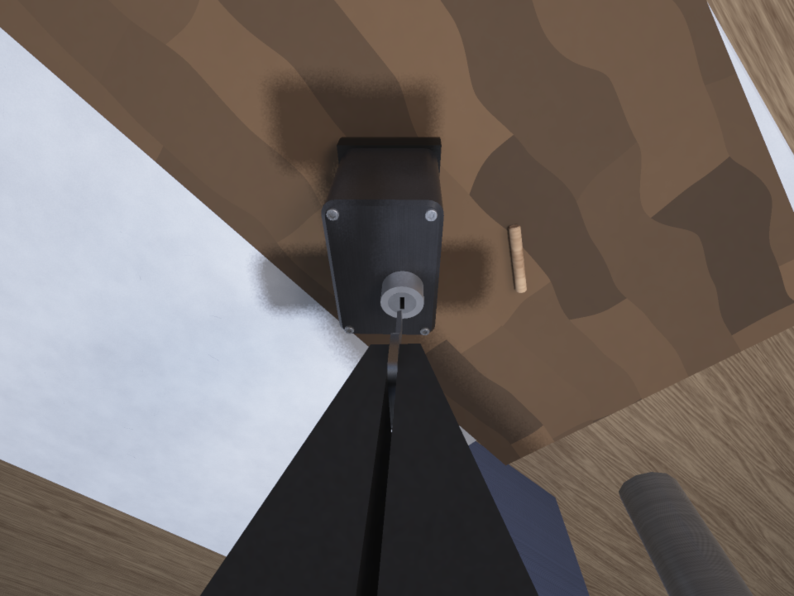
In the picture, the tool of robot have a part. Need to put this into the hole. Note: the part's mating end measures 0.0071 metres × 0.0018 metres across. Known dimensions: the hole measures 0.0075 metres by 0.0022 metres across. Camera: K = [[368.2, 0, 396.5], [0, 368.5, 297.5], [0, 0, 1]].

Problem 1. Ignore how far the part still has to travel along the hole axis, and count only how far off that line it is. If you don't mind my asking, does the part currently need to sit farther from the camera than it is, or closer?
farther

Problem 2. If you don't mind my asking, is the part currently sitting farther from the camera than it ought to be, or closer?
closer

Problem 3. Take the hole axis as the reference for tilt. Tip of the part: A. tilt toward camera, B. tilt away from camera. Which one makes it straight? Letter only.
A

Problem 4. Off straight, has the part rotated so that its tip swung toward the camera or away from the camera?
Away from the camera
